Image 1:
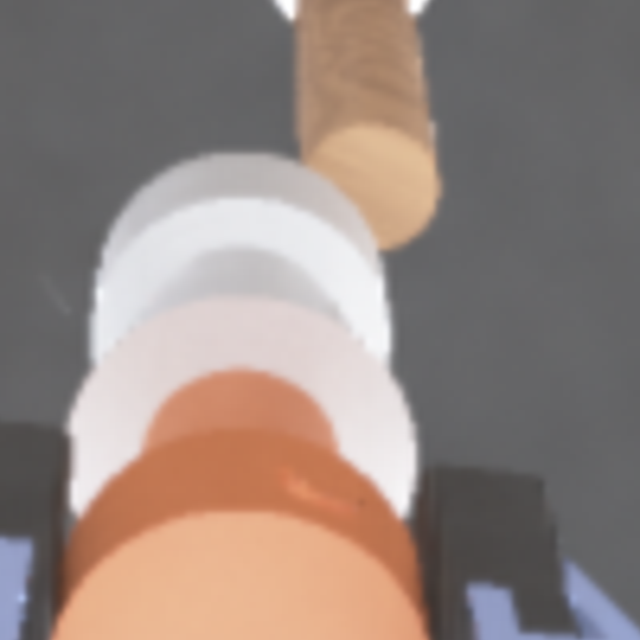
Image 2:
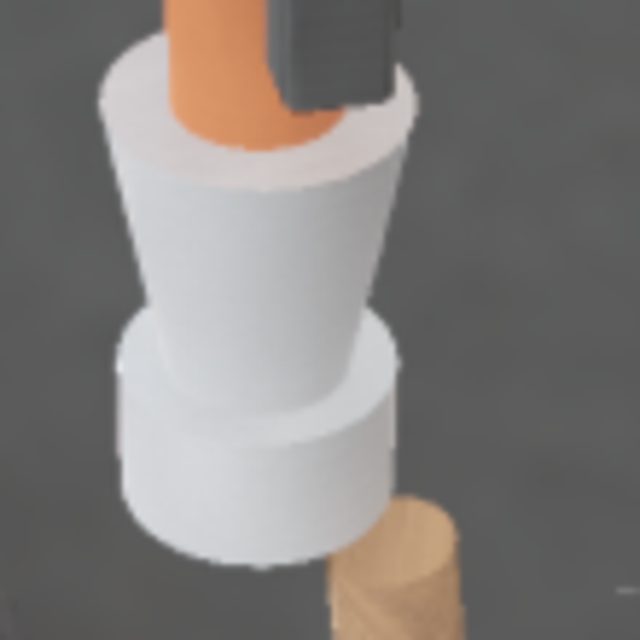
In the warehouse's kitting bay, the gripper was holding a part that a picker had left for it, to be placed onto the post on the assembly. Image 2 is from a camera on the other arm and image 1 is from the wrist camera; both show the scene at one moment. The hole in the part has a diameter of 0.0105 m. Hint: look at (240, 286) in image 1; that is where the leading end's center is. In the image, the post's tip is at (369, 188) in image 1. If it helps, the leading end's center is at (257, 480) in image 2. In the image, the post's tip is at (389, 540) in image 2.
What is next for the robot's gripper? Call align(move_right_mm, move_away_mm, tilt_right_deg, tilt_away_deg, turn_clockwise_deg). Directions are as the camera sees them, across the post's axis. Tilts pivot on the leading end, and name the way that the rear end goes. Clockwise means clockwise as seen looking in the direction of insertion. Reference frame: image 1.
align(9.9, -7.2, -1, 6, 0)
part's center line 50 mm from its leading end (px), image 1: (240, 554)
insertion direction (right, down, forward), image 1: [0.01, -0.49, 0.87]
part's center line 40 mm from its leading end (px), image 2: (258, 43)
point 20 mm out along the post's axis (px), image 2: (369, 339)
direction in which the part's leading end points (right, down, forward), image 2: [-0.04, 0.72, 0.69]
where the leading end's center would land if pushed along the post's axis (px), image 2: (259, 492)
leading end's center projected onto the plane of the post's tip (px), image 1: (240, 279)
